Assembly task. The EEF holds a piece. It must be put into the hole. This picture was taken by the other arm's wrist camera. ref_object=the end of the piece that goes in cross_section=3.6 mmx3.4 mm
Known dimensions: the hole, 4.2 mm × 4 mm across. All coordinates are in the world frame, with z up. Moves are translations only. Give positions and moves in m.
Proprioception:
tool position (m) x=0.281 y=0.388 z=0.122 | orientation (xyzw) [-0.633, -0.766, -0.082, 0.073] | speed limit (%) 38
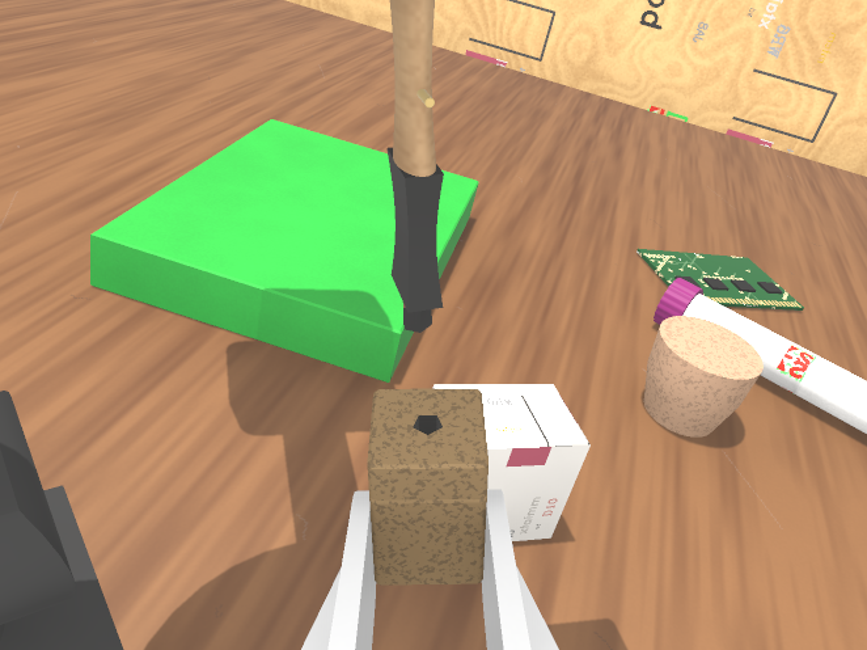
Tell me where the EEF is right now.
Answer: x=0.281 y=0.388 z=0.122
